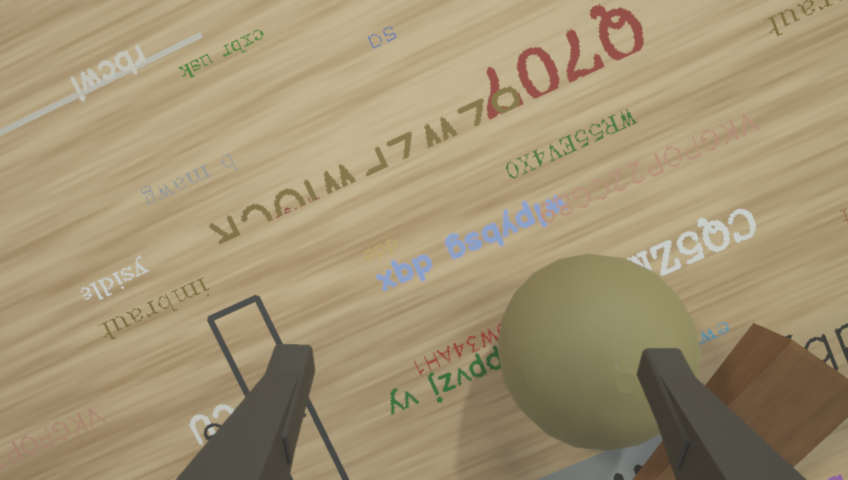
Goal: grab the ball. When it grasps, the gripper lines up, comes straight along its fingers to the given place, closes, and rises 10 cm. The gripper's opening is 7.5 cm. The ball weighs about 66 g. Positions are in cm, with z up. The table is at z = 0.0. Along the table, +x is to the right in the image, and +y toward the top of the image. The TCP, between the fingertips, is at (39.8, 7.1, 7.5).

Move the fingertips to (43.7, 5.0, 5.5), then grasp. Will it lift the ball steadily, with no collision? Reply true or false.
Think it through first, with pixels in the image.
Open fingertips: (477, 411) and (756, 414)
Their height above the table: 5.5 cm
Way in: clear.
The fingers overlap it by 0.3 cm from their tips.
They meet a corner or a slope.
That's too steep for friction to hold.
Answer: false

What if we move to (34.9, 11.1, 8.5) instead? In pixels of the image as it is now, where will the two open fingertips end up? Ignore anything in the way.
(67, 188) and (425, 190)

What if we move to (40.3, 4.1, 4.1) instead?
(358, 421) and (611, 425)
